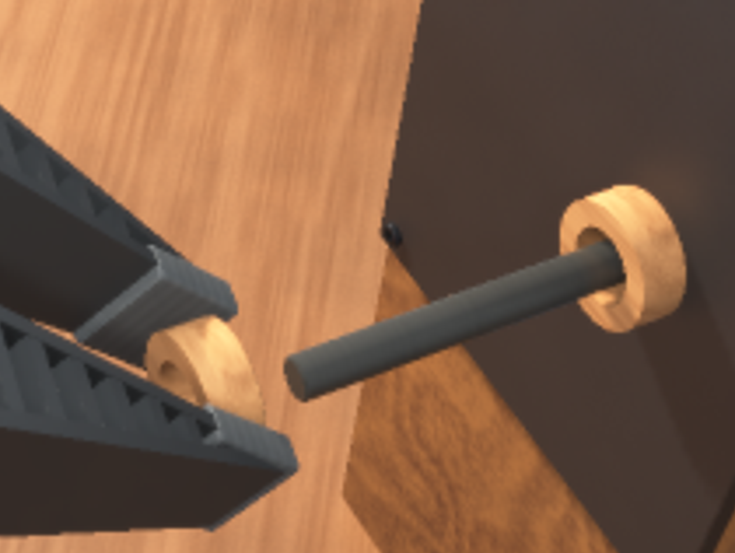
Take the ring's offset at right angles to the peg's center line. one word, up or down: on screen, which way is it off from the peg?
up

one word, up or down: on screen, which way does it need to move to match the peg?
down

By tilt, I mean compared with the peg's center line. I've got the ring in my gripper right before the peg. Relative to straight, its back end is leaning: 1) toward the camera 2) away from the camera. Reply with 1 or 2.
1

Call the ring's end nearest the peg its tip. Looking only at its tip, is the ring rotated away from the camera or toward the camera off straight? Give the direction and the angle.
Away from the camera, 3°

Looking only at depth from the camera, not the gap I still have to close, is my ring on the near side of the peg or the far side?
It's on the near side.

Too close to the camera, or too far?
Too close.

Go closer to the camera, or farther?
Farther.
